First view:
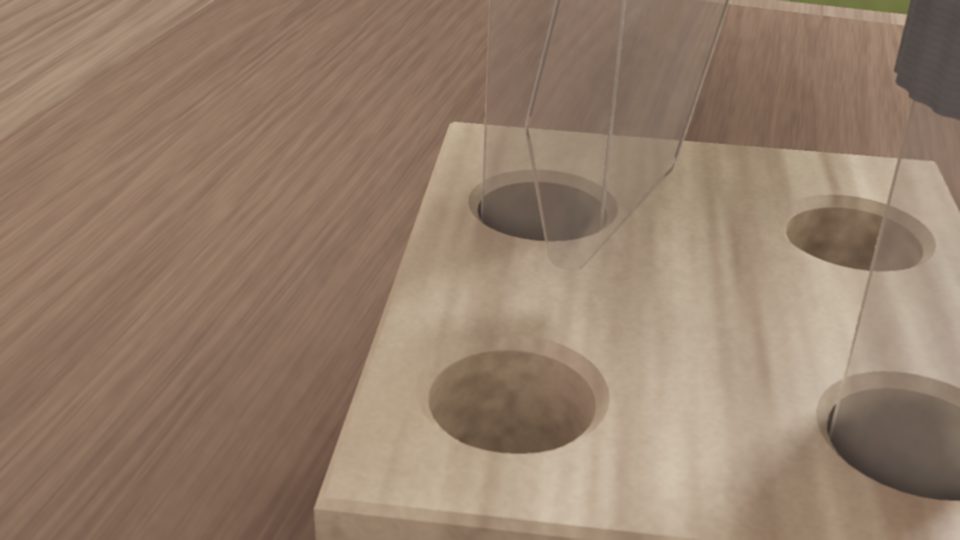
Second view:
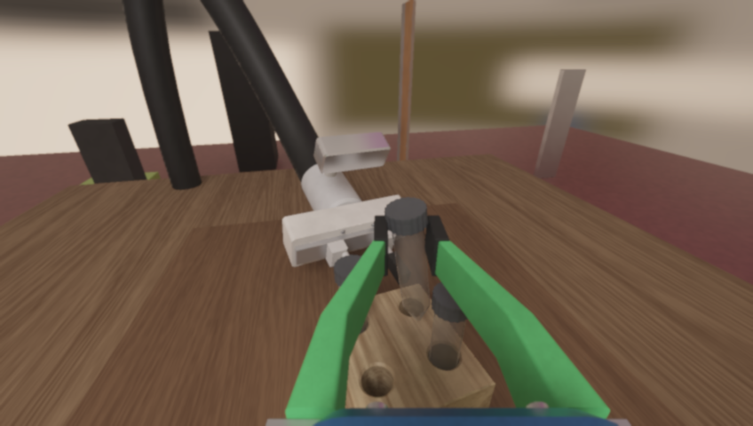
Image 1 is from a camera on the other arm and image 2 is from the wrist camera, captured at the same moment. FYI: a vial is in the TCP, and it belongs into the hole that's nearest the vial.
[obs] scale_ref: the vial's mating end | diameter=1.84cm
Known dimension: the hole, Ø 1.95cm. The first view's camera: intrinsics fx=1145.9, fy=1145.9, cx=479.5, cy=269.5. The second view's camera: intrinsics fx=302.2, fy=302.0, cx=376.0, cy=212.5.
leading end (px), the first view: (566, 260)
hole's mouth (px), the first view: (512, 389)
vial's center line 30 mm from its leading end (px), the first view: (631, 36)
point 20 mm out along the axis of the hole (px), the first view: (521, 240)
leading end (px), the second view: (418, 318)
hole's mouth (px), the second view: (411, 305)
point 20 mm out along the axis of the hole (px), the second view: (412, 285)
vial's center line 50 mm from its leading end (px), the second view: (411, 265)
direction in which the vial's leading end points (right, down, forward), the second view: [0.15, 0.83, 0.53]
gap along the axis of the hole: 6.9 mm
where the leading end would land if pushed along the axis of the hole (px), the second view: (417, 325)
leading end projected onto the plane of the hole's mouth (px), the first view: (562, 306)
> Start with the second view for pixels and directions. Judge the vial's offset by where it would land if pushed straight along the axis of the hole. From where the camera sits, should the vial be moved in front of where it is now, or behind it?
behind
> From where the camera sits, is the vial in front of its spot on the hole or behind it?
in front
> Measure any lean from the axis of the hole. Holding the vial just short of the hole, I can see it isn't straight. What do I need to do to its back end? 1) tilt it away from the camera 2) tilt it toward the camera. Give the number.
1
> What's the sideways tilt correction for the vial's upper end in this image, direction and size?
Right, 8°
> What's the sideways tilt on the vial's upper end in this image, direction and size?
Left, 8°
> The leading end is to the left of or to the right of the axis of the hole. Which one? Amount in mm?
right, 5.5 mm
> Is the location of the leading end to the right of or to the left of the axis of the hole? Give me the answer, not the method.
right
